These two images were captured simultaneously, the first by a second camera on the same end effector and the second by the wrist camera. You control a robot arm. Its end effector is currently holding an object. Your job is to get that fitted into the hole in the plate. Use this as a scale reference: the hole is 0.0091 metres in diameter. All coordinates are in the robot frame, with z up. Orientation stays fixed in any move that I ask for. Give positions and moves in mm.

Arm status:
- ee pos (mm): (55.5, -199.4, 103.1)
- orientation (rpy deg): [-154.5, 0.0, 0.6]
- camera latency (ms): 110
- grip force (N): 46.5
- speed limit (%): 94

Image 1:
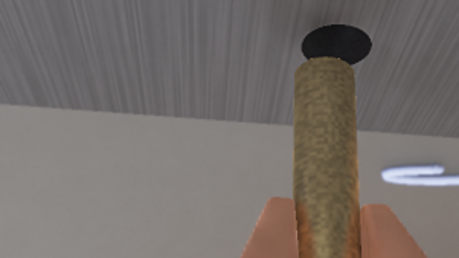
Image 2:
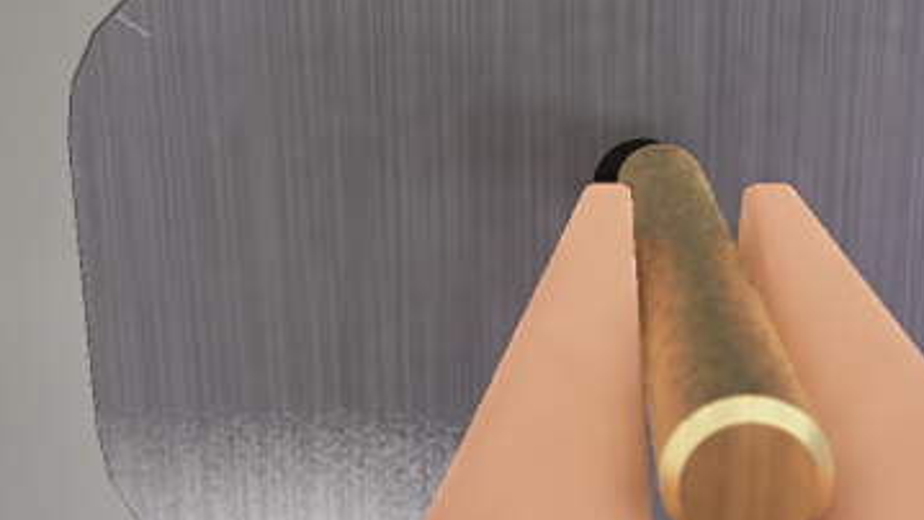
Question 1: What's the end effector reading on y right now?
-199.4 mm
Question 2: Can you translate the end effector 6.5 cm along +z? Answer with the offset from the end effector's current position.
(0.0, 0.0, 65.0)
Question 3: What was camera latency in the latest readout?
110 ms
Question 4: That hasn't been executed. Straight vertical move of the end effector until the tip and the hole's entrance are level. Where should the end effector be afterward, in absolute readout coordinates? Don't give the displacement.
(55.5, -199.4, 100.0)
